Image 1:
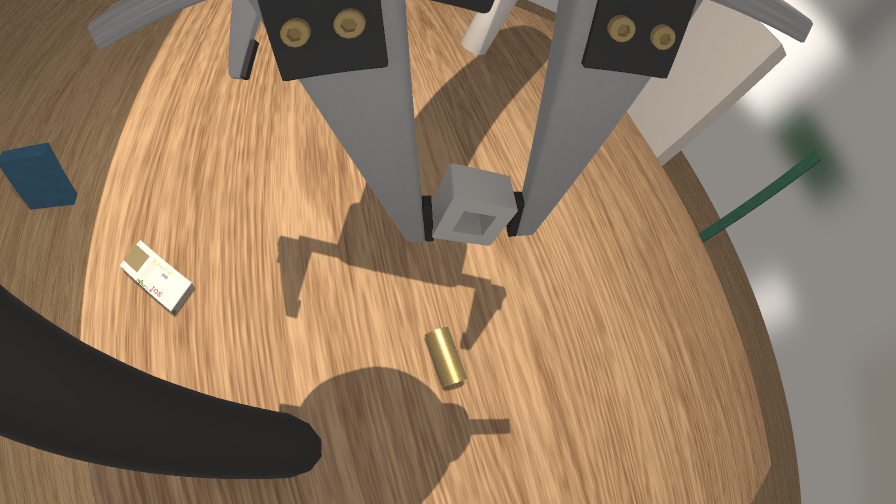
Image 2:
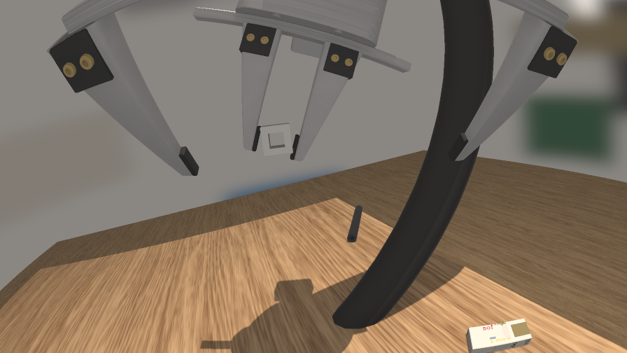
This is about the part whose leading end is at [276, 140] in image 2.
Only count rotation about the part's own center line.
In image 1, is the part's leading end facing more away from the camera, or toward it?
Away
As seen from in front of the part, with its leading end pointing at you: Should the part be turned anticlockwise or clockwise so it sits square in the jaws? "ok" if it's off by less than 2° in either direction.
Clockwise
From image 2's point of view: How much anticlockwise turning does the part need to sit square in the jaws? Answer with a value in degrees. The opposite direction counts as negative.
-20
